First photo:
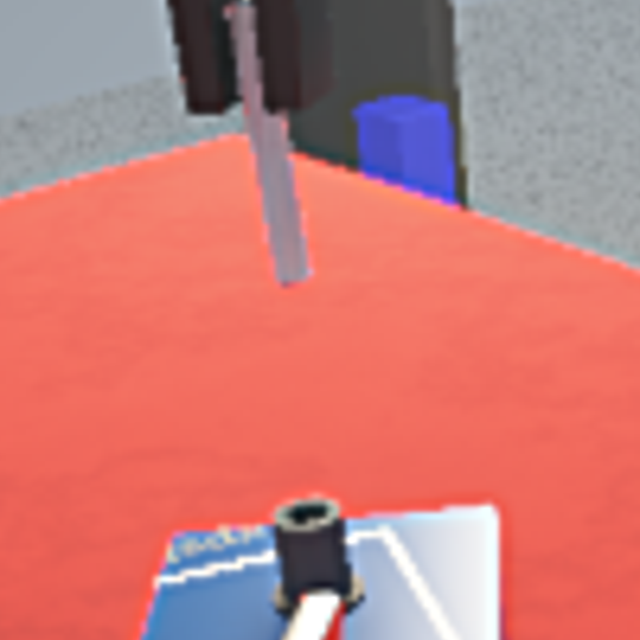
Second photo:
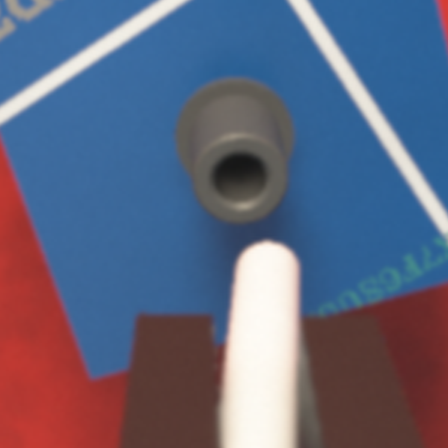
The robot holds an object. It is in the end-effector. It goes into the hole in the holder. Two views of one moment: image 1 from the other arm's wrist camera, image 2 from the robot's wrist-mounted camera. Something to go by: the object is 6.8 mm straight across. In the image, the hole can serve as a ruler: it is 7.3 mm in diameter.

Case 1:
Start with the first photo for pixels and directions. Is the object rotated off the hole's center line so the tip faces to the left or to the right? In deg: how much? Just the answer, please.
3 degrees right
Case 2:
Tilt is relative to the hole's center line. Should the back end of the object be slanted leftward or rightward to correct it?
It should be slanted rightward.
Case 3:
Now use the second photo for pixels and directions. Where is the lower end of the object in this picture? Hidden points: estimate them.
[268, 270]
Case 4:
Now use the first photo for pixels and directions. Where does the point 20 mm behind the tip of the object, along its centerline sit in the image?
[274, 170]
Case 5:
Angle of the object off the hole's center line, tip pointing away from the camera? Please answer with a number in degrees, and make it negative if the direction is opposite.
-6
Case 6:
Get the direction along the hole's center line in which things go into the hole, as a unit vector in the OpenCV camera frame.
[0.03, 0.88, 0.48]
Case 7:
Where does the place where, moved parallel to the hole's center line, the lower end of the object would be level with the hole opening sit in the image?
[322, 497]
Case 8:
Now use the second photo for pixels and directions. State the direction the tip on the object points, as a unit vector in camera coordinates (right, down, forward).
[0.09, -0.37, 0.93]
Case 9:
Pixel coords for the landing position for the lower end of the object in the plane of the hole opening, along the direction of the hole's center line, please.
[246, 136]
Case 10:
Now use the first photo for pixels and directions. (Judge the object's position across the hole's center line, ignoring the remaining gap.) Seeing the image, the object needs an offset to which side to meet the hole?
The left
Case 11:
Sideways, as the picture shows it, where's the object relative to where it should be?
Too far right
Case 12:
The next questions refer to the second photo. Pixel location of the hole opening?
[240, 180]
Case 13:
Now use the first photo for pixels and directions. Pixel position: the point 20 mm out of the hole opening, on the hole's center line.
[292, 410]
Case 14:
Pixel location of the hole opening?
[306, 512]
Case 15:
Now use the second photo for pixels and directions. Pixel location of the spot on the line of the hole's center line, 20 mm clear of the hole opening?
[248, 241]
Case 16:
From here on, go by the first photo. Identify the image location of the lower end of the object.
[294, 282]
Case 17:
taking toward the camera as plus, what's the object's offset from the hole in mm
-5.4 mm
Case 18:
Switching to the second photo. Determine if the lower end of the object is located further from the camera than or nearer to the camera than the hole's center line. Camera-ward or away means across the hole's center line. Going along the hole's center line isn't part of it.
nearer
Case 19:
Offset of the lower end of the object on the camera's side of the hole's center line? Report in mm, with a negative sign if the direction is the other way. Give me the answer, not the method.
6.1
